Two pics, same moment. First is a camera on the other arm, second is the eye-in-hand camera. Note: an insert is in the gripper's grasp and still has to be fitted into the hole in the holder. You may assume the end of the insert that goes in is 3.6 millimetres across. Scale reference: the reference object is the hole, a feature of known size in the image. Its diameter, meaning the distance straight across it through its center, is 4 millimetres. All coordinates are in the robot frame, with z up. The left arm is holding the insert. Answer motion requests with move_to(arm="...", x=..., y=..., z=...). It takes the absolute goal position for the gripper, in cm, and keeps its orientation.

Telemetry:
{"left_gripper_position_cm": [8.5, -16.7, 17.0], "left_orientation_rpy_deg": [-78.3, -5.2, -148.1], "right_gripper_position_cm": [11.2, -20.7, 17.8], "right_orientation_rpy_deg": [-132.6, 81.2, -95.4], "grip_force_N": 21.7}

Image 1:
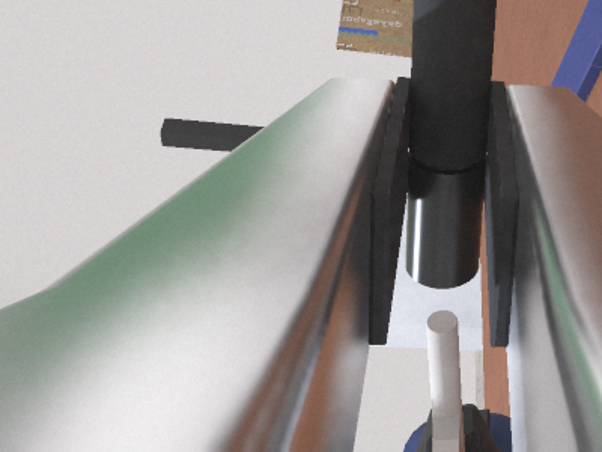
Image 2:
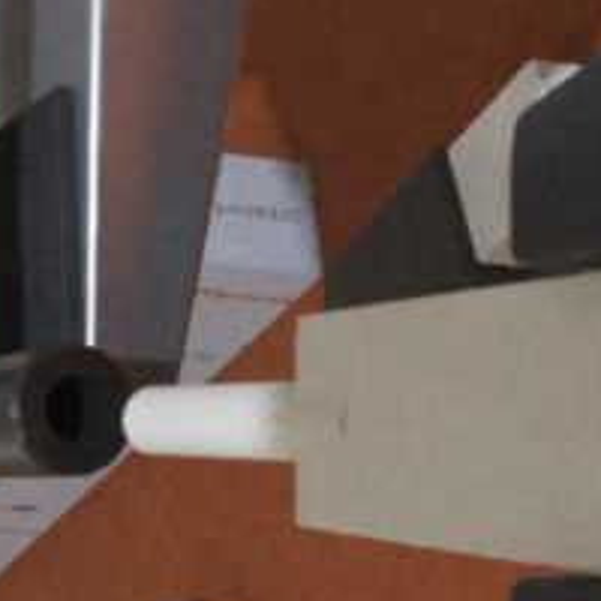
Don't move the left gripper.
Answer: move_to(arm="left", x=8.5, y=-16.7, z=17.0)
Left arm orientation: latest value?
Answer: [-78.3, -5.2, -148.1]
